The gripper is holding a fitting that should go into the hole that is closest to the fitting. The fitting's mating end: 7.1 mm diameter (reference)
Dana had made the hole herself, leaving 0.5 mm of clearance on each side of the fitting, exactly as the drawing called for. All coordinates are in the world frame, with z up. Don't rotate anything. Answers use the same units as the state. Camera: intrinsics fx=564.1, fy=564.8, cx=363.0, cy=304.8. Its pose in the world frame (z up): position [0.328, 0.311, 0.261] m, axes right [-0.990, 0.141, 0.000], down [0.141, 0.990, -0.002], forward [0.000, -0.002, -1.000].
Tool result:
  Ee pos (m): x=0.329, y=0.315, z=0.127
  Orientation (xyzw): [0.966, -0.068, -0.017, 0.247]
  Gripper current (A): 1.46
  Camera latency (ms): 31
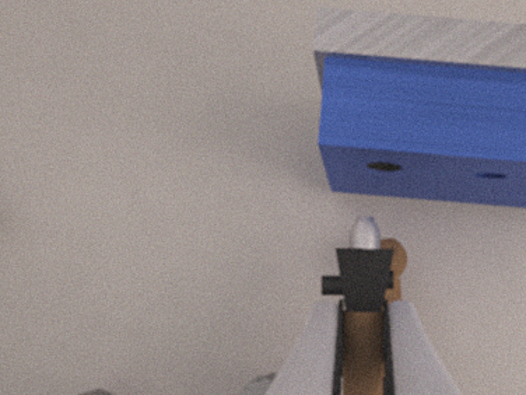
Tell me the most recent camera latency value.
31 ms
